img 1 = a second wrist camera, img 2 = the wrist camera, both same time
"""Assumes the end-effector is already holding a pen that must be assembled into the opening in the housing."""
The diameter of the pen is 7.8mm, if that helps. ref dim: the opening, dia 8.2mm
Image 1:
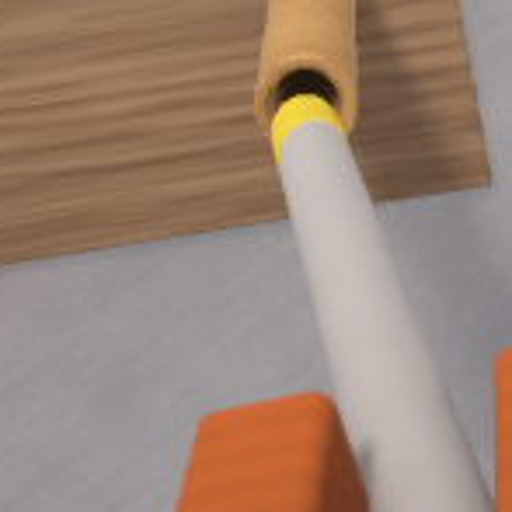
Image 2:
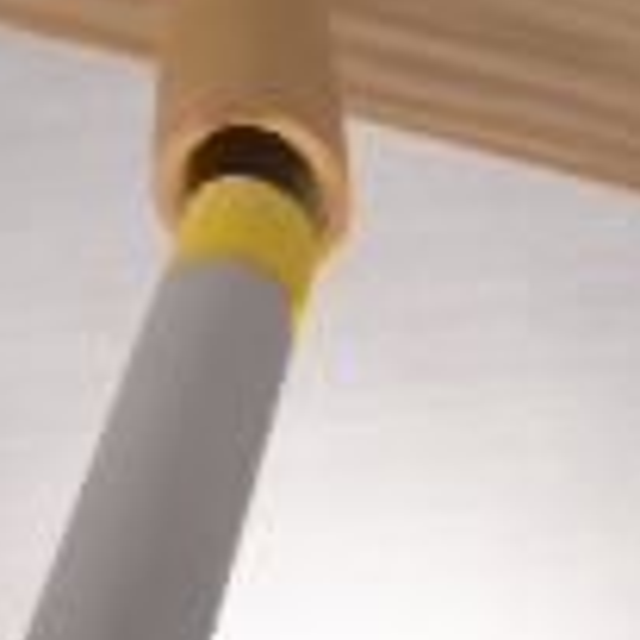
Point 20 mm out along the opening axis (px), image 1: (299, 204)
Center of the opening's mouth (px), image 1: (305, 107)
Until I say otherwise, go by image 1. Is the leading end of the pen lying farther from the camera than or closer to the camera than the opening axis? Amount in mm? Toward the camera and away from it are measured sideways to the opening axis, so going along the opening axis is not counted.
Farther, 0.2 mm
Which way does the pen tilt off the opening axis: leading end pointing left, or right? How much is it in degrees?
Left, 8°
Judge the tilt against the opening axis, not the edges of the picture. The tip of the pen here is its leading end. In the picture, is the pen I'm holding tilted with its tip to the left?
Yes
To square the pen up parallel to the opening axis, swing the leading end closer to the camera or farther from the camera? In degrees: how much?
Closer, 8°
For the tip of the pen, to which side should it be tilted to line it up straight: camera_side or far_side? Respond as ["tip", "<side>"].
["tip", "camera_side"]
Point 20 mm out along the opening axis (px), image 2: (257, 379)
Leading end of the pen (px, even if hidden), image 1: (304, 129)
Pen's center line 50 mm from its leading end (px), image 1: (383, 370)
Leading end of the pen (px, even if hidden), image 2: (253, 229)
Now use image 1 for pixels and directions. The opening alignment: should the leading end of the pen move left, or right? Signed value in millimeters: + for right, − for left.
0.0
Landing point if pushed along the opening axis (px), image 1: (305, 109)
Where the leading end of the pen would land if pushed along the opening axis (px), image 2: (251, 191)
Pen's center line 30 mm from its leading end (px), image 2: (143, 567)
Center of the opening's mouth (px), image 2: (250, 194)
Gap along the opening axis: 4.5 mm
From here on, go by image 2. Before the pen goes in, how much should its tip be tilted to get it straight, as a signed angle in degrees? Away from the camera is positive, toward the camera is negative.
+4°
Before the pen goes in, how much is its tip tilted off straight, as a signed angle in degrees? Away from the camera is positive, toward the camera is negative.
-4°
